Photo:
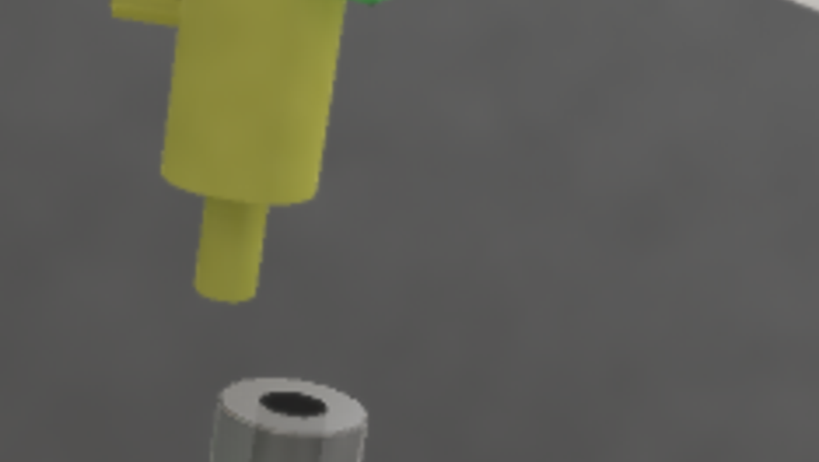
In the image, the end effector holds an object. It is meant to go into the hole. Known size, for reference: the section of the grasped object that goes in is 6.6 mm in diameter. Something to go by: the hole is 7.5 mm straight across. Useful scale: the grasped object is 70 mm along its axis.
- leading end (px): [224, 290]
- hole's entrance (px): [293, 404]
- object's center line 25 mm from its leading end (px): [255, 62]
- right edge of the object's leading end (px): [255, 295]
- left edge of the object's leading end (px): [194, 286]
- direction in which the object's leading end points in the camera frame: [-0.14, 0.94, 0.32]
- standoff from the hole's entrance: 11.7 mm
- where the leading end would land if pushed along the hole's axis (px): [211, 392]
